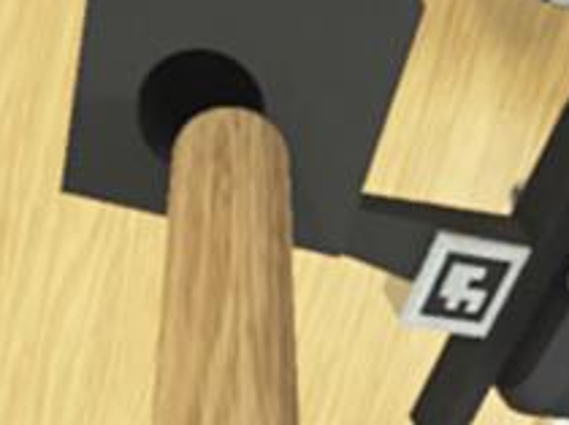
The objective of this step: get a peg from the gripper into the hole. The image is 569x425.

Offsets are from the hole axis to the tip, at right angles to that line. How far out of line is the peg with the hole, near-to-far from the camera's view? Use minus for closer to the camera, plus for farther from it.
+4.9 mm
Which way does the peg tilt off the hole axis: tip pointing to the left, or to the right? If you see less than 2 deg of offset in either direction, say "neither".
neither
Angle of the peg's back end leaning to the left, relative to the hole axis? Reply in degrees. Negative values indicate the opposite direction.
-1
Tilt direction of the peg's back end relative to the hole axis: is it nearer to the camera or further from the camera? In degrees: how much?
Further, 5 deg
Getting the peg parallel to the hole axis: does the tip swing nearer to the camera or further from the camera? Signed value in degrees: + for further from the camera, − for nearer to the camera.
5
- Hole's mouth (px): [201, 115]
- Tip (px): [230, 162]
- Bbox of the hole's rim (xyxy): [135, 49, 265, 176]
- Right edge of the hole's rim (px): [266, 121]
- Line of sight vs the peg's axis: 31 deg
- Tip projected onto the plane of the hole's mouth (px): [231, 156]
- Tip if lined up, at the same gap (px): [200, 120]
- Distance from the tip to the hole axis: 6.3 mm
